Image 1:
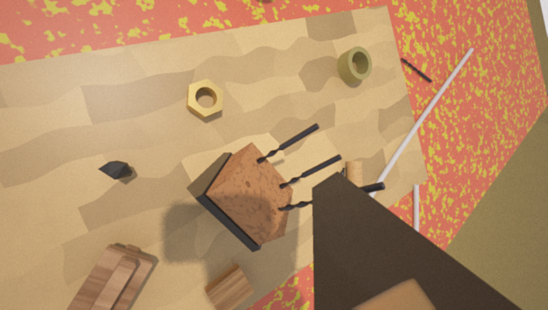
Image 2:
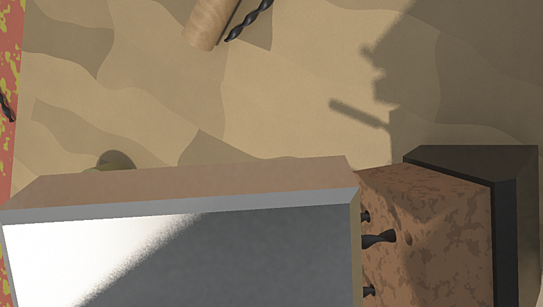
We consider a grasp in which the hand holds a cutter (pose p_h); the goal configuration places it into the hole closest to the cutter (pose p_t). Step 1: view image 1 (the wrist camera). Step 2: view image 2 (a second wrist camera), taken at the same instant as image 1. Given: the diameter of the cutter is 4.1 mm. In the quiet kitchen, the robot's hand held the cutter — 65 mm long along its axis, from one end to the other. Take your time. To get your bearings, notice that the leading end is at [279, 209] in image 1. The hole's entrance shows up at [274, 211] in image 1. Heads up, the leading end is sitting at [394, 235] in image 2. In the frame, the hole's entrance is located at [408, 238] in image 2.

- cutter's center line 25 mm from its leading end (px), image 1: [312, 201]
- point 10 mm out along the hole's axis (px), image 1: [286, 206]
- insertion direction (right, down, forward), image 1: [-0.77, 0.46, 0.46]
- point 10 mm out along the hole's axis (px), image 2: [377, 245]
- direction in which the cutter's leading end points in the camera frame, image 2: [0.88, -0.11, 0.46]
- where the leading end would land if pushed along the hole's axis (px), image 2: [405, 233]
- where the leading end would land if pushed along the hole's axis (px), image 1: [275, 211]
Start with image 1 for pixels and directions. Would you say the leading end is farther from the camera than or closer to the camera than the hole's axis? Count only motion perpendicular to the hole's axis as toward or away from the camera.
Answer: farther
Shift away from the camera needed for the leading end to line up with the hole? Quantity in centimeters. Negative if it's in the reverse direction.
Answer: -0.21
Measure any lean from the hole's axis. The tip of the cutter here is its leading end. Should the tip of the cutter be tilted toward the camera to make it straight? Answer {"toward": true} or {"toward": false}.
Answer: {"toward": true}
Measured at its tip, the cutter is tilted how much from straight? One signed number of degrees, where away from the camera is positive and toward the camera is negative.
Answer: +7°
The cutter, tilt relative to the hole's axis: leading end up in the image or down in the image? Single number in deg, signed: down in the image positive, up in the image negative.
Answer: -9
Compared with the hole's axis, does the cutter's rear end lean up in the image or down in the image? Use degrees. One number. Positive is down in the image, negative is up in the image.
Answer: +9
